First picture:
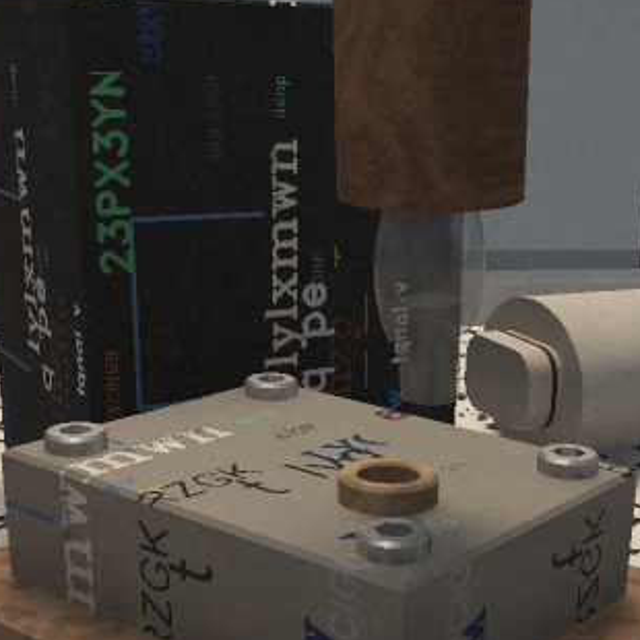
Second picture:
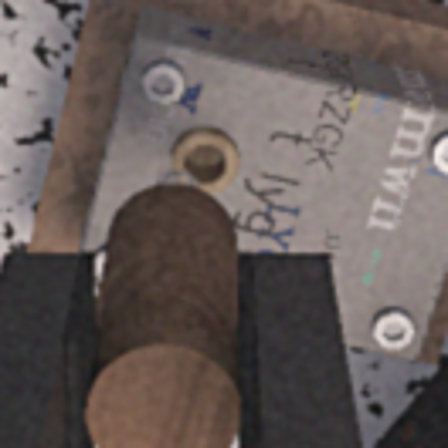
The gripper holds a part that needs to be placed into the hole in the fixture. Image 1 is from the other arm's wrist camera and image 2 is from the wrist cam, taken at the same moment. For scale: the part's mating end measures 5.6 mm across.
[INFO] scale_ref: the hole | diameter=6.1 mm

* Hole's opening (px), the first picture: (388, 472)
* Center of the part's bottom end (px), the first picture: (429, 396)
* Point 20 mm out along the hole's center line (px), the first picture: (394, 264)
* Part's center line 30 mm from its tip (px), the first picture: (431, 54)
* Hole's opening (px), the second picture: (204, 164)
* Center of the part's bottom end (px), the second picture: (174, 188)
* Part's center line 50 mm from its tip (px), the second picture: (166, 374)
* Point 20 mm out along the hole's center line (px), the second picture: (203, 228)
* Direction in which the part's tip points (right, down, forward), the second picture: [-0.01, -0.23, 0.97]
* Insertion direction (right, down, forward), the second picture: [0.00, -0.28, 0.96]
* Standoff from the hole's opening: 8.2 mm
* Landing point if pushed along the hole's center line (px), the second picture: (176, 163)
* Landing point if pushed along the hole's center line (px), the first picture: (426, 479)
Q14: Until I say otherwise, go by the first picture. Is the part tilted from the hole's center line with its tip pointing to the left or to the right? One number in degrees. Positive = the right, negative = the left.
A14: 2
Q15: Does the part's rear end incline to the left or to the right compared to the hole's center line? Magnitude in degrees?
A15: Left, 2°
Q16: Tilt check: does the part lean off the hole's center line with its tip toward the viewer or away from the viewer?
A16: Away
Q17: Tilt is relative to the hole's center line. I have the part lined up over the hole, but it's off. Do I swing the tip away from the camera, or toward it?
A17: Toward the camera.
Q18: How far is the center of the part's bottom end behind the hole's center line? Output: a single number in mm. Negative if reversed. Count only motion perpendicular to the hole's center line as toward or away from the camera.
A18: -1.7
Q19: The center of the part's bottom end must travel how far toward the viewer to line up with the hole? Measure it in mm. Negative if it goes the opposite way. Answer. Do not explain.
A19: -1.7
